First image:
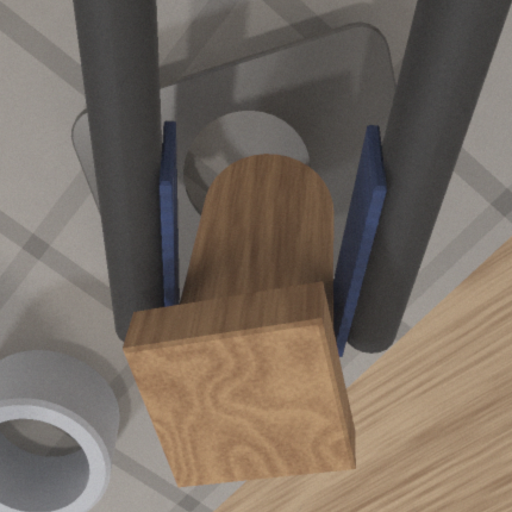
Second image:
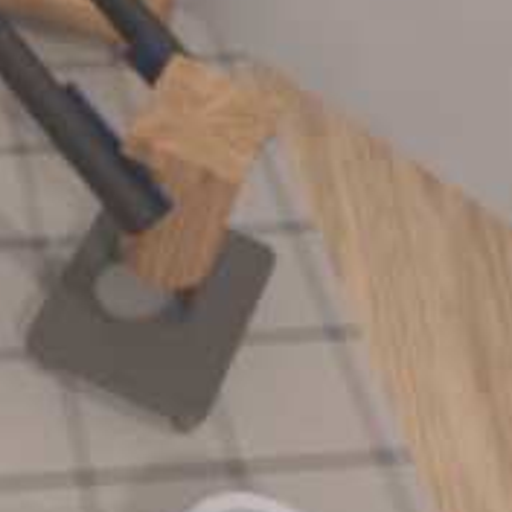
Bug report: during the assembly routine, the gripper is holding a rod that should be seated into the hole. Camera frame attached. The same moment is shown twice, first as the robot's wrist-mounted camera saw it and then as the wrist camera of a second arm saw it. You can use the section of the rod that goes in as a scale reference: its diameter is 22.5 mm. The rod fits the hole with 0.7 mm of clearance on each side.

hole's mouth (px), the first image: [246, 174]
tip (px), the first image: [268, 214]
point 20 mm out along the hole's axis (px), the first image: [249, 214]
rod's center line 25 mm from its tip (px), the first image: [258, 294]
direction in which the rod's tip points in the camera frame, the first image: [0.13, -0.63, 0.77]
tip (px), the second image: [167, 246]
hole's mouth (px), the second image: [145, 290]
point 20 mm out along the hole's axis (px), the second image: [154, 236]
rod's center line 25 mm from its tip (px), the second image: [184, 187]
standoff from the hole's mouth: 15.3 mm
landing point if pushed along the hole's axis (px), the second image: [159, 287]
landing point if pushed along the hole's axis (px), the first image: [264, 184]
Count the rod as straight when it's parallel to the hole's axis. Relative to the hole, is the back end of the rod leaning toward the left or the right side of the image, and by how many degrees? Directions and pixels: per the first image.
Toward the left side, 7 degrees
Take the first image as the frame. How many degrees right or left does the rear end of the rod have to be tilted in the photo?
7° right.
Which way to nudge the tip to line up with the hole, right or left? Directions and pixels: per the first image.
left
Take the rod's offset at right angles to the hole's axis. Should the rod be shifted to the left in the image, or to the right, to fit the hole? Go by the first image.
It should be shifted to the left.
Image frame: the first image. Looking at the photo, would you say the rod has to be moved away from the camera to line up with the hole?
No
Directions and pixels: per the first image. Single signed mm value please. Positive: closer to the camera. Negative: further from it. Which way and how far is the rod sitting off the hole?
-2.2
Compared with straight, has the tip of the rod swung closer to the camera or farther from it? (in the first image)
closer
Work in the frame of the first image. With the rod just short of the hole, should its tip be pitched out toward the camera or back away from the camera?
Back away from the camera
